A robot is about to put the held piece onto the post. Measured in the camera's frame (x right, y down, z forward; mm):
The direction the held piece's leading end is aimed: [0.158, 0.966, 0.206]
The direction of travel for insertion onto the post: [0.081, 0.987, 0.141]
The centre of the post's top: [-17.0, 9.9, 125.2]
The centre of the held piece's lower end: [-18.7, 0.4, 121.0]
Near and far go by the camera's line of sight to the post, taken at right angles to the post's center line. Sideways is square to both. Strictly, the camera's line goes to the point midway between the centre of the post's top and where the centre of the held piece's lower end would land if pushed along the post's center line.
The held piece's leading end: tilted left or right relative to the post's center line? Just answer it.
right
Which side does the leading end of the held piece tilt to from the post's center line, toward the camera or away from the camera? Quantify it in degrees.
away, 3 deg
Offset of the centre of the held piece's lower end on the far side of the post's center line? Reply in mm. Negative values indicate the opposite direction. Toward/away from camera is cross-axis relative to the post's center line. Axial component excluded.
-3
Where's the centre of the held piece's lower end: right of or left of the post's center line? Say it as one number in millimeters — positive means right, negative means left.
-1
